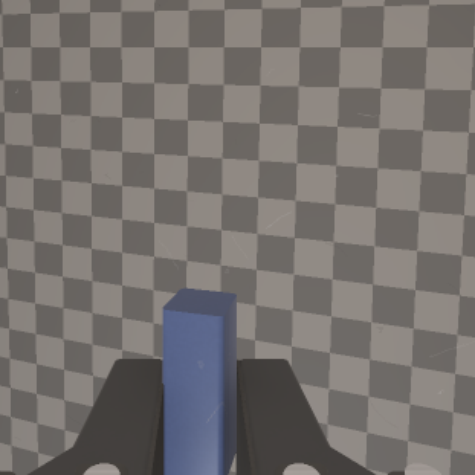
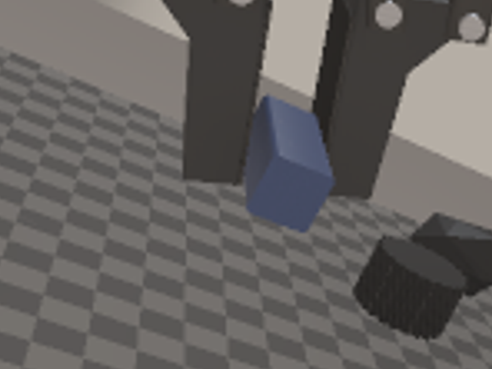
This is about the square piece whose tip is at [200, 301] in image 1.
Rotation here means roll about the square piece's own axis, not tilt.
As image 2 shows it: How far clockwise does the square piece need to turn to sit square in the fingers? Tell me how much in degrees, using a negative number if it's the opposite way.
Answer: -17
